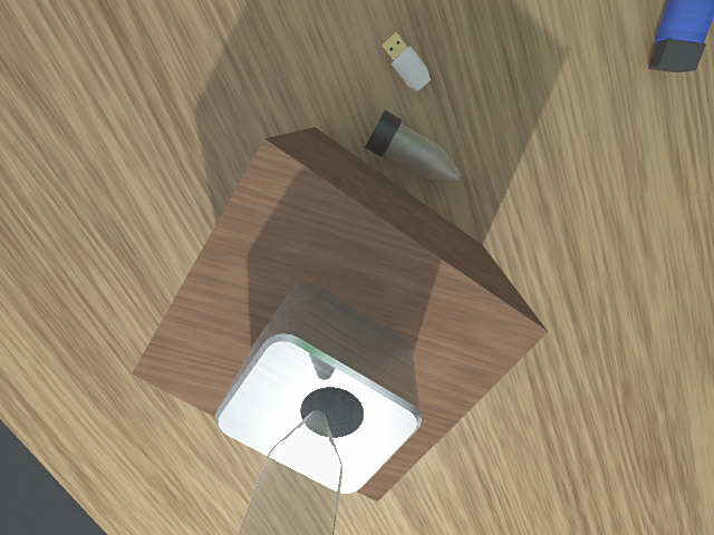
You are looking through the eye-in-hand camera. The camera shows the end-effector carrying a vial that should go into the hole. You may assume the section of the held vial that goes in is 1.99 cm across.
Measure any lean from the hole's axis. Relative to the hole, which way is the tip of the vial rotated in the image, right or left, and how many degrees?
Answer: Right, 1.9 degrees
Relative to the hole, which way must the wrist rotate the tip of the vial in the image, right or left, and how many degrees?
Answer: Left, 1.9 degrees
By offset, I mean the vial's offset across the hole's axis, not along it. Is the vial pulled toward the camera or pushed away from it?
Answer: pulled
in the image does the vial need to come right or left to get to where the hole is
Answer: right
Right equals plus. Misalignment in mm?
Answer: -4 mm
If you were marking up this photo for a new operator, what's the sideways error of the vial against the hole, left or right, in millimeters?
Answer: Left, 4 mm
